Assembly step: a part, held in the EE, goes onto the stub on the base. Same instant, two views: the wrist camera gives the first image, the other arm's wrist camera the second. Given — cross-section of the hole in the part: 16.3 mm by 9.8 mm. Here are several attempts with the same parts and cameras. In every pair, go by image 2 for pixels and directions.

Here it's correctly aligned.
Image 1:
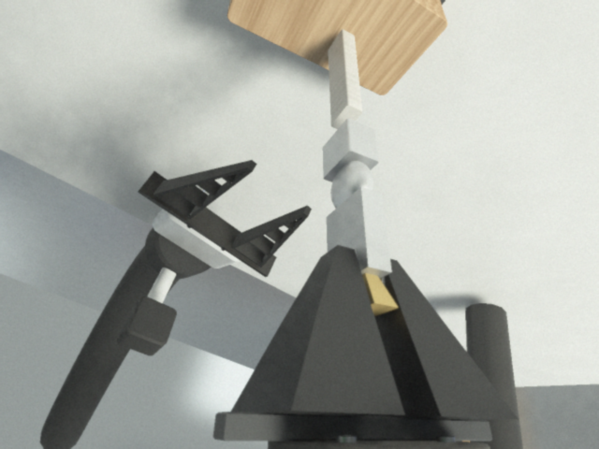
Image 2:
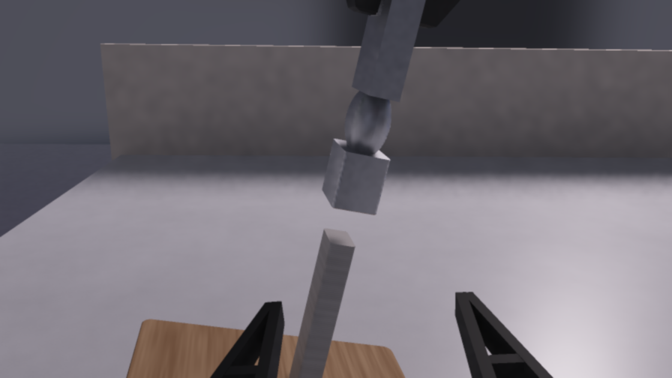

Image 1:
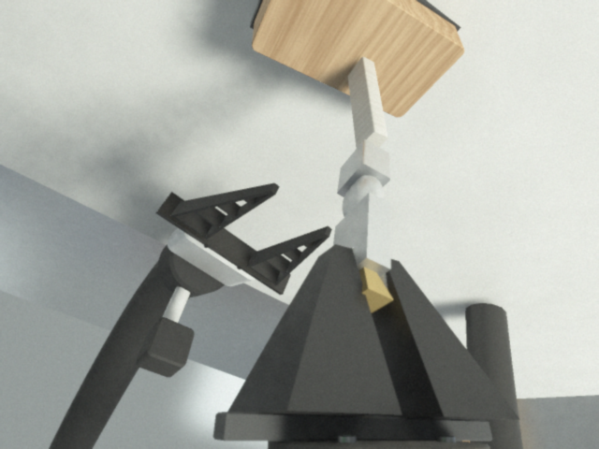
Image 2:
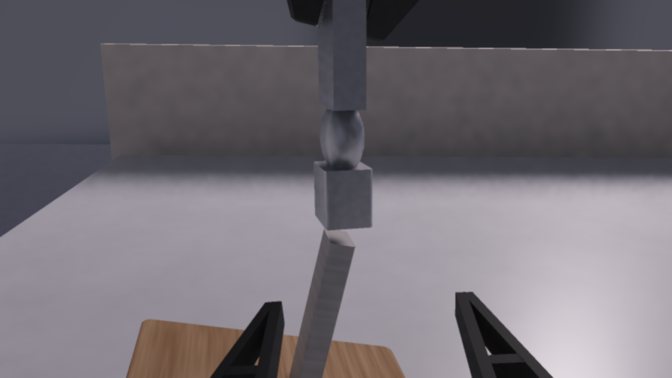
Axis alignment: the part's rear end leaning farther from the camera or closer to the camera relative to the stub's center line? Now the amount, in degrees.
farther, 1.4°
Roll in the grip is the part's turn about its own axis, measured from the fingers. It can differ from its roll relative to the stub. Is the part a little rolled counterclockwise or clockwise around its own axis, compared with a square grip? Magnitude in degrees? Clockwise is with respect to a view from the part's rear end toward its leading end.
counterclockwise, 0.3°
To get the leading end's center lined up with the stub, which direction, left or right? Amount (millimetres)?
right, 0.3 mm
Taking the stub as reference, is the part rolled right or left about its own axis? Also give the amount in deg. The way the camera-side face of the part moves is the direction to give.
right, 0.8°
